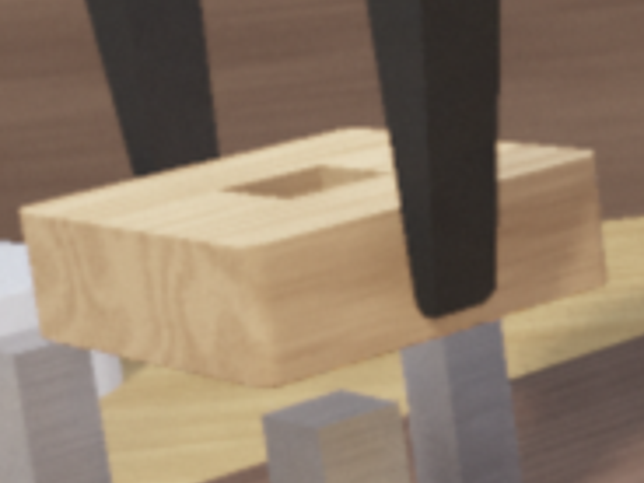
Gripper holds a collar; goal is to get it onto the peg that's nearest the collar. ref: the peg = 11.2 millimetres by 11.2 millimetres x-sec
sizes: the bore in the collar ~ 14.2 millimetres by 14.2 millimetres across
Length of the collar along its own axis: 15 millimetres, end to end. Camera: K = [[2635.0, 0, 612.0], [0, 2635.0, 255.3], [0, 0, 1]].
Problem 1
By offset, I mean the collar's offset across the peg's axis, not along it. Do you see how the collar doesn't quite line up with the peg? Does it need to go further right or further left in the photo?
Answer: It needs to go further left.

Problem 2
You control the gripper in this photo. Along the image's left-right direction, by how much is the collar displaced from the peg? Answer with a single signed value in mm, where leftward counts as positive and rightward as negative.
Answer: -0.7 mm

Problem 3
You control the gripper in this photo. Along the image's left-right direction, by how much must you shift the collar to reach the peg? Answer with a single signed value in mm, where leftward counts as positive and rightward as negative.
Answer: +0.7 mm
